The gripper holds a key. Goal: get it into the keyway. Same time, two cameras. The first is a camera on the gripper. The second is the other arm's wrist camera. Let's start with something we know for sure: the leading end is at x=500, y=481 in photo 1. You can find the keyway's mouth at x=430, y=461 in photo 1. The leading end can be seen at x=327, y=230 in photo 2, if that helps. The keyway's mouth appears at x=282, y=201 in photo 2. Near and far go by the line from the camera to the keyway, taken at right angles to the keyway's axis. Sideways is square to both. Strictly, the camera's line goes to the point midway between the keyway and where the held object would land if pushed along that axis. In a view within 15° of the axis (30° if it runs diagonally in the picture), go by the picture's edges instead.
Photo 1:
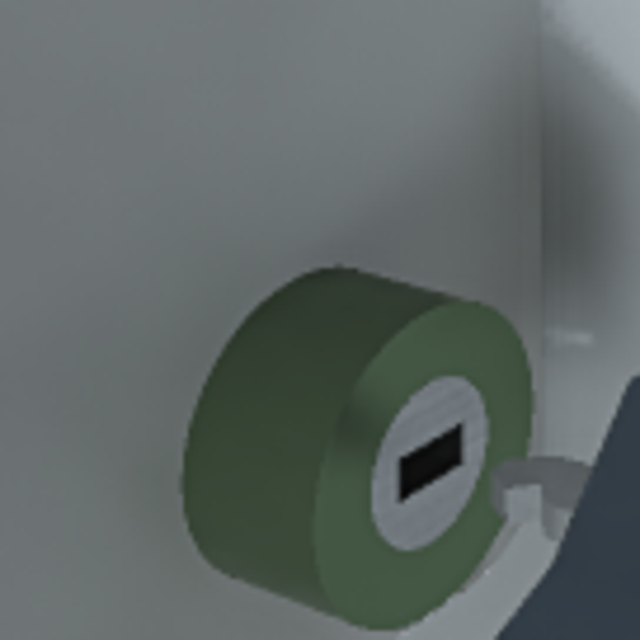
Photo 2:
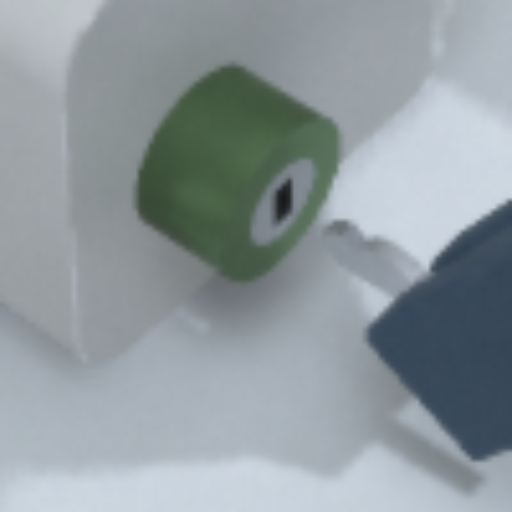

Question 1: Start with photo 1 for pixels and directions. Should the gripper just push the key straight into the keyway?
Yes. It's lined up and straight, so guide it straight in.
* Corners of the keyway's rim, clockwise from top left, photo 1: x=397, y=459, x=462, y=421, x=462, y=464, x=397, y=504
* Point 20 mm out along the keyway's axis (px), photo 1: x=639, y=529
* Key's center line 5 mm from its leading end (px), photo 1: x=552, y=497
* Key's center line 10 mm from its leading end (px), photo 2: x=394, y=271
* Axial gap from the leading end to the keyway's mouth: 6.8 mm
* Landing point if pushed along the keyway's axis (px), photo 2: x=283, y=202
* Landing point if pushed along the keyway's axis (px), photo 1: x=432, y=459
